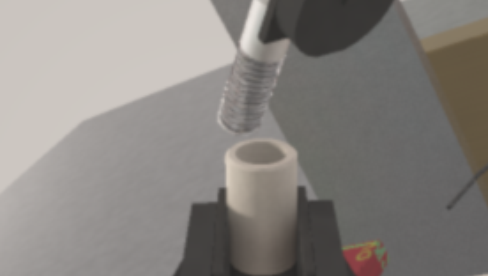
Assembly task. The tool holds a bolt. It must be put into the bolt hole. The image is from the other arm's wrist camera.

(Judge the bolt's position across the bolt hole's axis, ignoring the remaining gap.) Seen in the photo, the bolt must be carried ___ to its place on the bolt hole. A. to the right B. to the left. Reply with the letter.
A
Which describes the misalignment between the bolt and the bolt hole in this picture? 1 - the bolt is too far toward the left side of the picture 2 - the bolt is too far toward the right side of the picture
1
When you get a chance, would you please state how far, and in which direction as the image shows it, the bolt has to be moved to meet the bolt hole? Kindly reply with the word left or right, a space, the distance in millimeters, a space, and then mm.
right 3.0 mm
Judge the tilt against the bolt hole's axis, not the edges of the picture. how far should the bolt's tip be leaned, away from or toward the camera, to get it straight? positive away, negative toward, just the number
-20°
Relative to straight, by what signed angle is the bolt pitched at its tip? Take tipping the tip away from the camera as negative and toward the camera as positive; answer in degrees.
-20°
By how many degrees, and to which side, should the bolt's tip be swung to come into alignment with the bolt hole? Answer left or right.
15 degrees, right
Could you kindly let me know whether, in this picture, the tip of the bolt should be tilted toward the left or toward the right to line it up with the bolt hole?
The tip should be tilted toward the right.
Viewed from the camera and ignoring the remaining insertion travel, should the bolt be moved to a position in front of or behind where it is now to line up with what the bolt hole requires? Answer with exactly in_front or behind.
behind
